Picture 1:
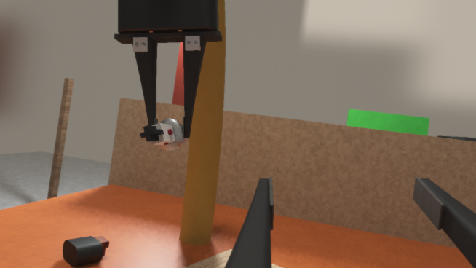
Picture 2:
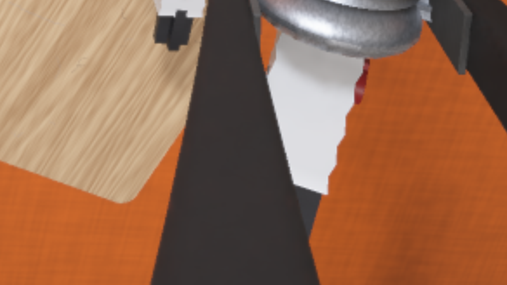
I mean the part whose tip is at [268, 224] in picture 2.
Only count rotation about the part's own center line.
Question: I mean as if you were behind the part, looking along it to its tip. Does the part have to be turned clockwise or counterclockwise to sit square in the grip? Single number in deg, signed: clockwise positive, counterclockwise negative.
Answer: -14.6
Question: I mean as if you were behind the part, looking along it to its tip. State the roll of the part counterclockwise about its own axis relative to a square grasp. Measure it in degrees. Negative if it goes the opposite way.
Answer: -14.6
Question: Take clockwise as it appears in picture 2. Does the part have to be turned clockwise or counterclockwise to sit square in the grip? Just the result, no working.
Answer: Counterclockwise
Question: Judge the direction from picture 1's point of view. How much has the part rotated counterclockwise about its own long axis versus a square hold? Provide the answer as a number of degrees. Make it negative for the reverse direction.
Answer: 14.6
